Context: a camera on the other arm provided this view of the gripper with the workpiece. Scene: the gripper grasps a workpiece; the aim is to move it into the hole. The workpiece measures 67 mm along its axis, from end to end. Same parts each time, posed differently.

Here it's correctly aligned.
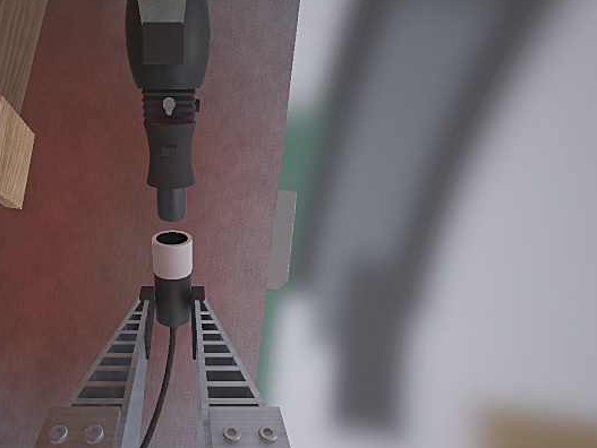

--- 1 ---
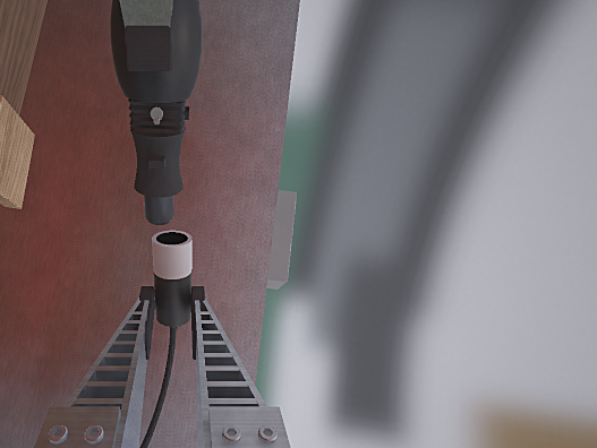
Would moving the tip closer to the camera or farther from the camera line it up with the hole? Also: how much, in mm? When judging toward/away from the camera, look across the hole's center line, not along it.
0.4 mm closer
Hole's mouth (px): (171, 238)
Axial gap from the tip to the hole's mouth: 8.0 mm

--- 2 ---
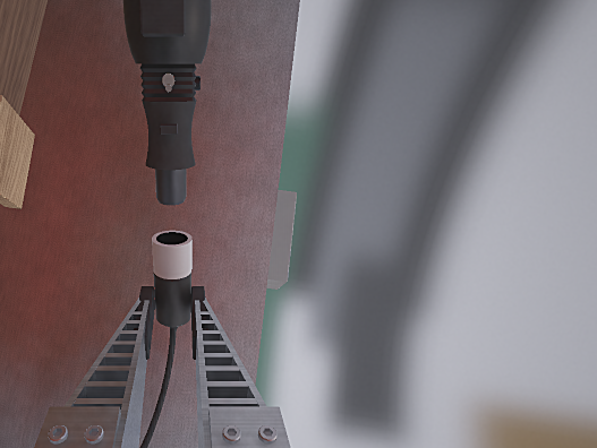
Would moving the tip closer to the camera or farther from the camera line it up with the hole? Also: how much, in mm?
0.0 mm
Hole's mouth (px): (171, 238)
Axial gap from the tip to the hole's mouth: 15.0 mm

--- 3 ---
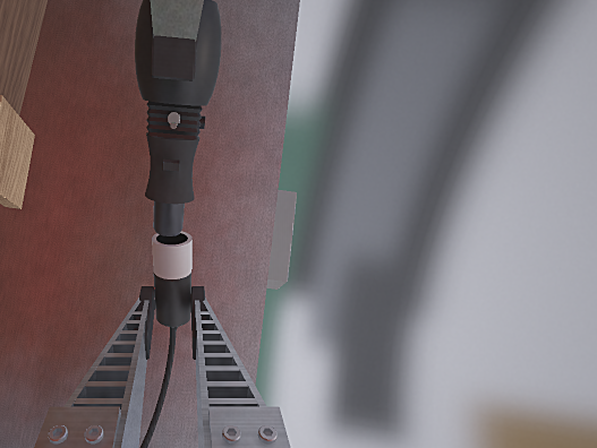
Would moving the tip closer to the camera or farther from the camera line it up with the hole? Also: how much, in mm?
5.4 mm farther
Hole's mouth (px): (171, 238)
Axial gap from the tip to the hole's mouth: 5.2 mm

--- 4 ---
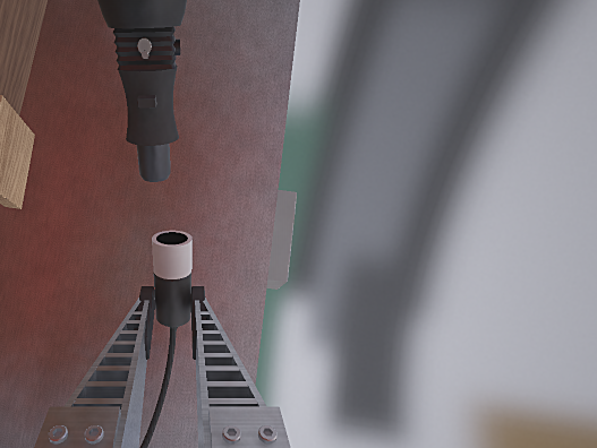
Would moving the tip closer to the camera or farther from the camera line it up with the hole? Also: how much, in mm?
0.6 mm farther
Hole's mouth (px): (171, 238)
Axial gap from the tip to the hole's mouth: 24.1 mm

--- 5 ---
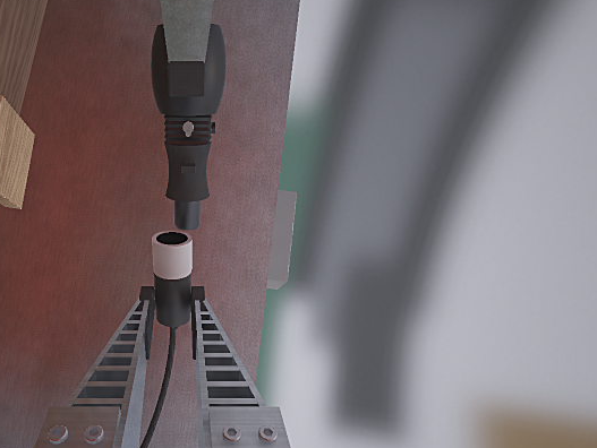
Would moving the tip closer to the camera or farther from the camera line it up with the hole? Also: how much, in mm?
11.3 mm closer
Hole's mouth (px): (171, 238)
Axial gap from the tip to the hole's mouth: 0.6 mm

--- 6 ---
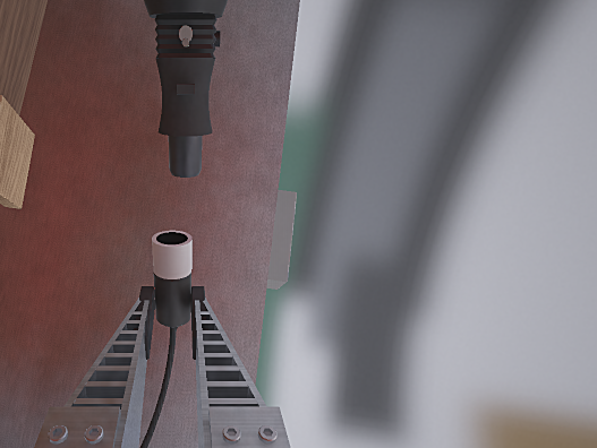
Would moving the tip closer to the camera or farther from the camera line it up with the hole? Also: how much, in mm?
4.6 mm farther
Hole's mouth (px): (171, 238)
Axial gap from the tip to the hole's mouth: 26.0 mm

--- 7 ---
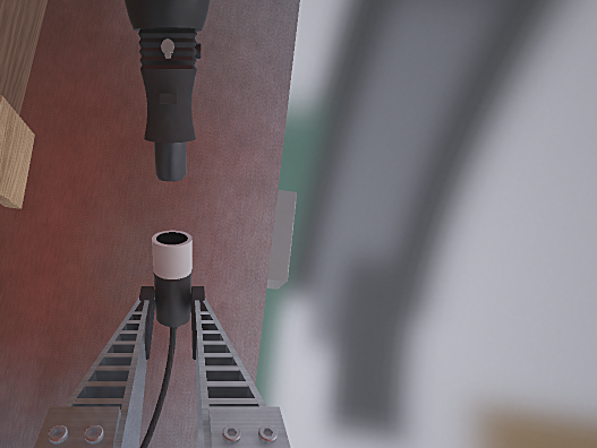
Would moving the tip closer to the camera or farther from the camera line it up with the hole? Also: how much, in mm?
0.7 mm closer
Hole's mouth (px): (171, 238)
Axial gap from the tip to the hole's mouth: 23.3 mm
